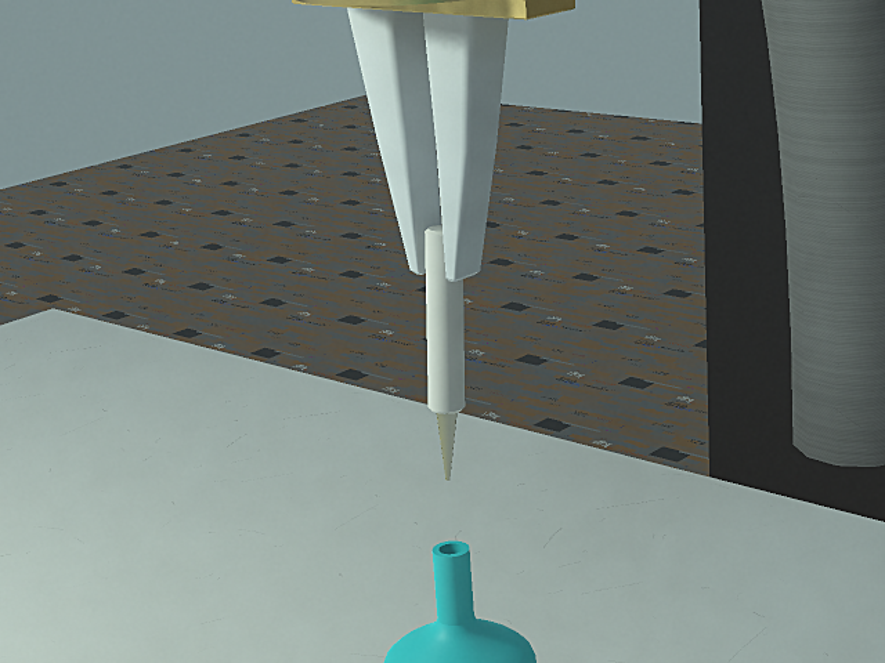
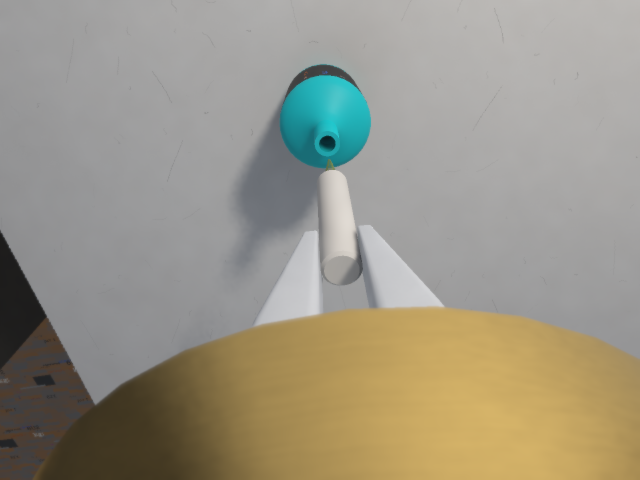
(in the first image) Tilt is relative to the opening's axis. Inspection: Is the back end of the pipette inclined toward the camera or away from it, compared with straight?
The back end is inclined 3° away from the camera.
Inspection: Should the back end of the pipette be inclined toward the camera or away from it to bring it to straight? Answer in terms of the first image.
The back end should be inclined 3° toward the camera.
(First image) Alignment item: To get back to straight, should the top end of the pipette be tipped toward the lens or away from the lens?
The top end should be tipped 3° toward the lens.
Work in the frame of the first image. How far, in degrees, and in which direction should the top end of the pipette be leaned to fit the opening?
3° to the left
